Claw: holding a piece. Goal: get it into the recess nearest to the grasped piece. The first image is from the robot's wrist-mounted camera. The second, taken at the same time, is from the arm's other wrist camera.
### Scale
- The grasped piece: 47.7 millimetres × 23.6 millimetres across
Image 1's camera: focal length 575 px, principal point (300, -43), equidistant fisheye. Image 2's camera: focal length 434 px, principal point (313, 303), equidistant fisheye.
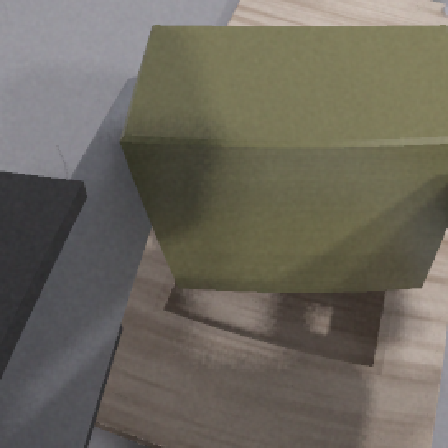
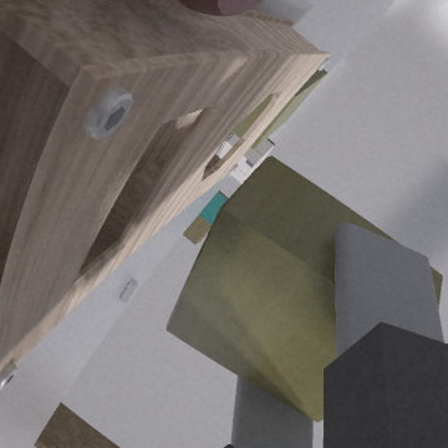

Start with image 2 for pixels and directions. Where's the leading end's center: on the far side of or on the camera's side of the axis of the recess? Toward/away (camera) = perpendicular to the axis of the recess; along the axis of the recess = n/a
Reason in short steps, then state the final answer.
Image 2: leading end at (210, 248), recess at (137, 199)
Image 1: leading end at (300, 242), recess at (281, 294)
Let g be the gap along the axis, d the offset away from image 2's camera, and s the offset downward in image 2
s ≈ -2.4 mm
In image 2 it looks 20.9 mm out along the axis: 0.98 g + 0.22 d = 20.9
In image 1 it looks 11.7 mm out along the axis: 0.36 g + 0.79 d - 0.5 s = 11.7
Solving: g = 20.4 mm, d = 4.0 mm
=> Far side

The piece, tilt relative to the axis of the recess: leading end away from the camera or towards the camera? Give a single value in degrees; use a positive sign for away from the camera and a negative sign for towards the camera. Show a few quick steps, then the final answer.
If it were straight, the piece would be seen about 89° from end-on
It's seen about 84° from end-on
Its rear end leans 89 - 84 = 5° towards the camera, so its leading end points away from the camera
=> 5

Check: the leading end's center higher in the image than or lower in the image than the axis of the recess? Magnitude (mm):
Higher, 2.4 mm

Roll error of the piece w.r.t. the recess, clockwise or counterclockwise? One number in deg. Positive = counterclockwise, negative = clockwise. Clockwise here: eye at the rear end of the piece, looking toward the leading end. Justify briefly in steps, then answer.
Across its leading end, its midline runs from (187, 277) to (230, 223)
Matched to the recess, that would run from (191, 270) to (226, 229)
So it's rolled about 13° counterclockwise
=> 13
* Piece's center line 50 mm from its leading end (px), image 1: (300, 79)
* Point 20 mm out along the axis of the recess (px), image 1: (292, 261)
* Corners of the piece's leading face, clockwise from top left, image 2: (266, 157), (204, 273), (166, 326), (220, 207)
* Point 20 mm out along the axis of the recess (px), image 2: (201, 254)
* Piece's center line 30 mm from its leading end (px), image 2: (313, 315)
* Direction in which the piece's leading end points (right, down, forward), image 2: [-0.83, -0.54, -0.16]
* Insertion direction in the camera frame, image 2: [-0.74, -0.63, -0.24]
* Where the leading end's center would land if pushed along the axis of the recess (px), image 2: (146, 194)
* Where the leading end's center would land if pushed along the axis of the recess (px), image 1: (287, 278)

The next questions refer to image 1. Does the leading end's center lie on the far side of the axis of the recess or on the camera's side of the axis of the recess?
Far side

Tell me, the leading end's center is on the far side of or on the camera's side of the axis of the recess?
Far side
